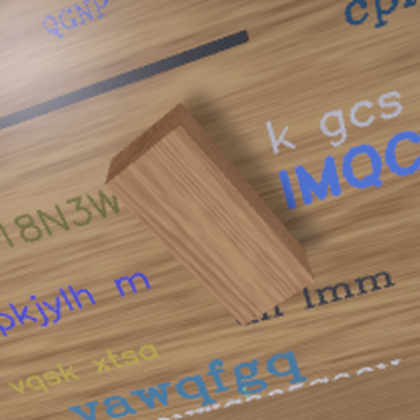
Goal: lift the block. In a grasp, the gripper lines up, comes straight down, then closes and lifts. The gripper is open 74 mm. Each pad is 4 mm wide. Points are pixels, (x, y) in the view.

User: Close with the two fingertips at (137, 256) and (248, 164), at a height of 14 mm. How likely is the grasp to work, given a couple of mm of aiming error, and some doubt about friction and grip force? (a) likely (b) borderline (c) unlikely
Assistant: a
